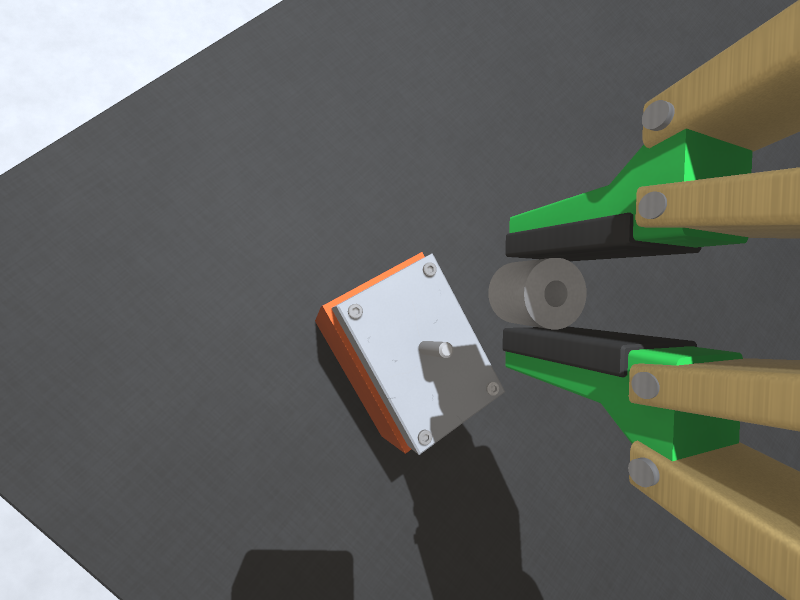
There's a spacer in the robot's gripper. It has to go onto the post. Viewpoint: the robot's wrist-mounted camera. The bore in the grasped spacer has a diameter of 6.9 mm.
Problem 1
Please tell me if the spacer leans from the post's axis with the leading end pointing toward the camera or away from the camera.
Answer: away
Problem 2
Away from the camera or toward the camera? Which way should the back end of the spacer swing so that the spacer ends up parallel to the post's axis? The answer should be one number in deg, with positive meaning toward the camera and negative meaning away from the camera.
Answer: -4
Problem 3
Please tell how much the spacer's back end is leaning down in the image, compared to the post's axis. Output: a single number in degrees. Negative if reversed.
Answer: 6
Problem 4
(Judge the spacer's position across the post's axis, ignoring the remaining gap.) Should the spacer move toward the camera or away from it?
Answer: toward
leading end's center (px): [515, 292]
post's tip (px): [447, 350]
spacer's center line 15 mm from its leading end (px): [545, 293]
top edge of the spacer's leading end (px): [515, 262]
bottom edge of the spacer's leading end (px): [515, 322]
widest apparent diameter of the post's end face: 11 px
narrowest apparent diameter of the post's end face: 10 px
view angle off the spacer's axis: 31 degrees
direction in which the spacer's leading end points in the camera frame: [-0.25, -0.03, 0.97]
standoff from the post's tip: 32.1 mm
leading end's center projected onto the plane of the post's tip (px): [466, 300]
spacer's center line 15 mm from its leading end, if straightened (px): [548, 287]
